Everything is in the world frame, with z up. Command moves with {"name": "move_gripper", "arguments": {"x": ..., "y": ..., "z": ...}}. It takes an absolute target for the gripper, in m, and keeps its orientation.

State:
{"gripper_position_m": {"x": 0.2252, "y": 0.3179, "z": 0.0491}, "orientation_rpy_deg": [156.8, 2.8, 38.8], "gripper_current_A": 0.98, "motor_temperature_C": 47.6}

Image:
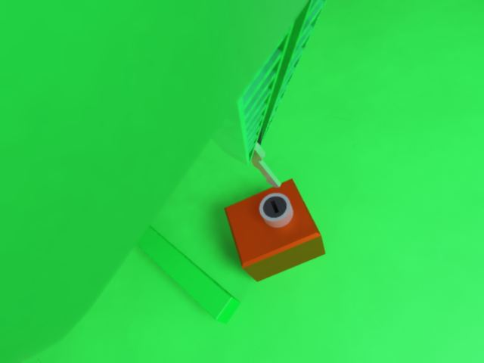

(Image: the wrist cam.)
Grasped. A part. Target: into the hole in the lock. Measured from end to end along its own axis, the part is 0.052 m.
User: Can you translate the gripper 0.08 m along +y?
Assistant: {"name": "move_gripper", "arguments": {"x": 0.2252, "y": 0.3979, "z": 0.0491}}
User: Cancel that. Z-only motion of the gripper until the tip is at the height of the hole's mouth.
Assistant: {"name": "move_gripper", "arguments": {"x": 0.2252, "y": 0.3179, "z": 0.0384}}
